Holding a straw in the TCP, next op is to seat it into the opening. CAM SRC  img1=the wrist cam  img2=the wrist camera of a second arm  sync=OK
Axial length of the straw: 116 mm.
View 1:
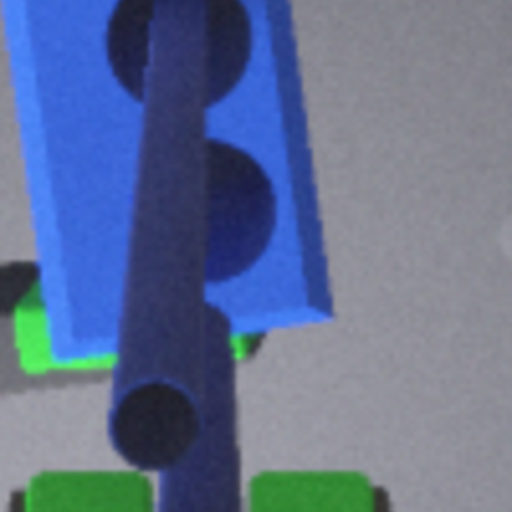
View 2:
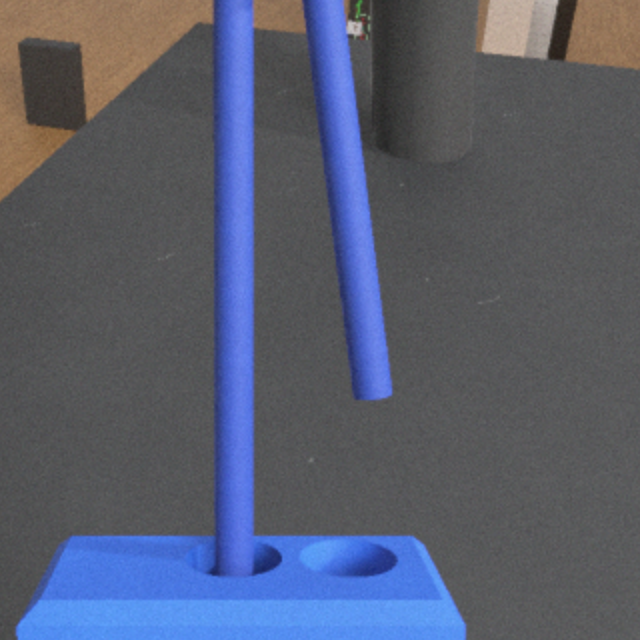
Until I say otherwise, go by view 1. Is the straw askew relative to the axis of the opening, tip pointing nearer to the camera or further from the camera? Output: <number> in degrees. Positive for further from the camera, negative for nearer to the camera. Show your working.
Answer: Tip at x=201, y=335
30 mm back along its center line: x=200, y=433
If it were straight, that would be at x=199, y=494
The difference has a component of 59.3 px nearer to the camera
At about 14.51 px/mm, that's 59.3 / 14.51 = 4.1 mm
Its tail end leans asin(4.1 / 30) = 8° that way, so its tip points further from the camera
Answer: 8
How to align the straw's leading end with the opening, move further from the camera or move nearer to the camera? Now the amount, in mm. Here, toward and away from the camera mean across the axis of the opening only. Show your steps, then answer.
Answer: View 1: tip at x=201, y=335, opening at x=203, y=211
View 2: tip at x=372, y=395, opening at x=348, y=557
Let g be the gap along the axis, d the offset away from view 1's camera, and s the offset to the right in view 1
s ≈ 0.0 mm
In view 1 it looks 9.6 mm out along the axis: 0.3 g + 0.95 d = 9.6
In view 2 it looks 20.9 mm out along the axis: 0.93 g - 0.01 d + 0.37 s = 20.9
Solving: g = 22.5 mm, d = 3.0 mm
Answer: Nearer, 3.0 mm
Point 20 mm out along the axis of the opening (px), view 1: x=202, y=287
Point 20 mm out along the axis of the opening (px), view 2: x=349, y=413
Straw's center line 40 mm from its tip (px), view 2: x=334, y=96
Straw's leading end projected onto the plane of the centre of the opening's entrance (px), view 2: x=370, y=558
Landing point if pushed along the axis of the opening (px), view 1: x=202, y=244
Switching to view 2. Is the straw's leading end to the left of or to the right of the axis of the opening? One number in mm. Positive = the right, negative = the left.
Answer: 3.0
